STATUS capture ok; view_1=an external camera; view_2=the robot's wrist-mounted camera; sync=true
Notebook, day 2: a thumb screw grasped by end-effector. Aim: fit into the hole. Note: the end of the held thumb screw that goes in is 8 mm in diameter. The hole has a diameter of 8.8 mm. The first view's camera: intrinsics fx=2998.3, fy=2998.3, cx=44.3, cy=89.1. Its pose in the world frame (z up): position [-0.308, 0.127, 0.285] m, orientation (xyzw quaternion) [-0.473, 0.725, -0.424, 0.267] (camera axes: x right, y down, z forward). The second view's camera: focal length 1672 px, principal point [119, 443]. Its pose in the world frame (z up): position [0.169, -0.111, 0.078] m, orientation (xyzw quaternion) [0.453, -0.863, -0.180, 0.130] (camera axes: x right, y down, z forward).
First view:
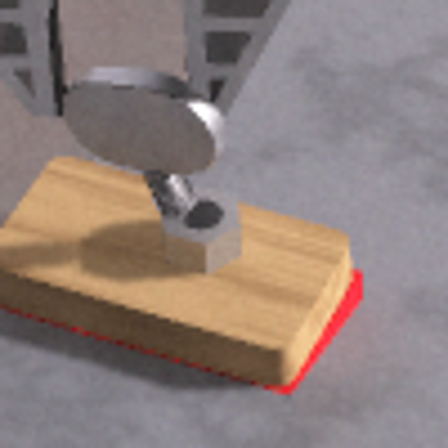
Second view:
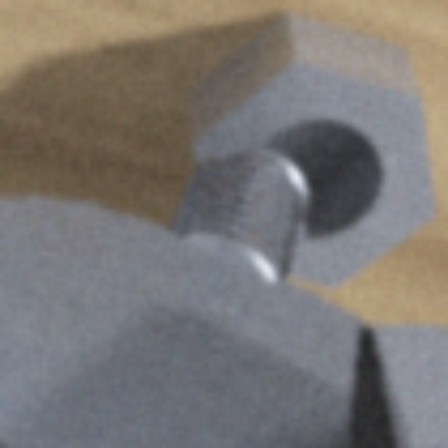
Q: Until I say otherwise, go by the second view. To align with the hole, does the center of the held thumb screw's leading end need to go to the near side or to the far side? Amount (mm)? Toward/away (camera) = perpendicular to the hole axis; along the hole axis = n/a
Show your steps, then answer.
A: The second view: tip at [248, 195], hole at [316, 180]
The first view: tip at [176, 204], hole at [200, 214]
Let g be the gap along the axis, d the offset away from the second view's camera, and s the offset to the right in the second view
s ≈ -4.5 mm
In the second view it looks 0.0 mm out along the axis: 0.47 g + 0.88 d + 0.04 s = 0.0
In the first view it looks 2.3 mm out along the axis: 0.73 g - 0.68 d + 0.03 s = 2.3
Solving: g = 2.4 mm, d = -1.1 mm
So: far side, 1.1 mm

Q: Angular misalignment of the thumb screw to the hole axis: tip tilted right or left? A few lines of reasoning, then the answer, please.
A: Tip at [248, 195]
20 mm back along its center line: [184, 373]
If it were straight, that would be at [270, 367]
The difference has a component of 86.7 px left
At about 17.96 px/mm, that's 86.7 / 17.96 = 4.8 mm
Its rear end leans asin(4.8 / 20) = 14° that way, so its tip points right
So: right

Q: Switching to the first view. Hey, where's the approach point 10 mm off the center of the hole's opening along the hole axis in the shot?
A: [198, 176]

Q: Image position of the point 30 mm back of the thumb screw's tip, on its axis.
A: [131, 93]

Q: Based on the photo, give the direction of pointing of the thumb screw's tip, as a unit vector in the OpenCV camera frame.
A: [0.32, 0.72, 0.62]

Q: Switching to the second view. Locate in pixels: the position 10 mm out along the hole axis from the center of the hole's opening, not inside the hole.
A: [331, 256]

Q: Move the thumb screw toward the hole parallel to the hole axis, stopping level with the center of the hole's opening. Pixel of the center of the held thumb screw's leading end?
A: [246, 178]

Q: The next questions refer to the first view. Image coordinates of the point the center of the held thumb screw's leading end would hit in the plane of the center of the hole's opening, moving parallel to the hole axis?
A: [177, 212]

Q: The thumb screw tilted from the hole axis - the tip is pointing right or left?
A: right

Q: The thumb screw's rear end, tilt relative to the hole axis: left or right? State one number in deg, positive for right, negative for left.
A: -14
